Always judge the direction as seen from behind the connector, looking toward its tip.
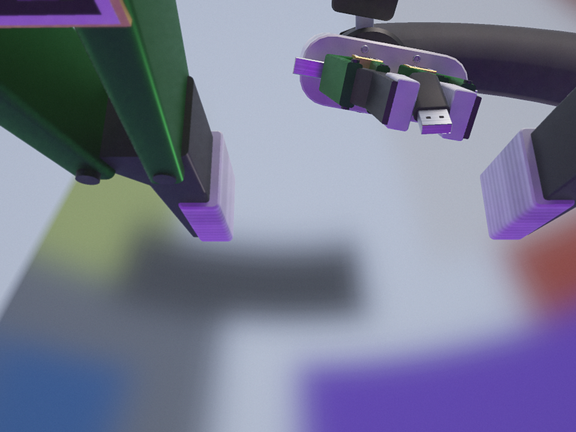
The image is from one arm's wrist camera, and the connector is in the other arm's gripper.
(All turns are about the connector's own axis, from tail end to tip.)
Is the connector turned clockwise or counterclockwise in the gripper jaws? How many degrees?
clockwise, 15°

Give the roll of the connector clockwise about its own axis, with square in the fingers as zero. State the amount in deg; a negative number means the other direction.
15
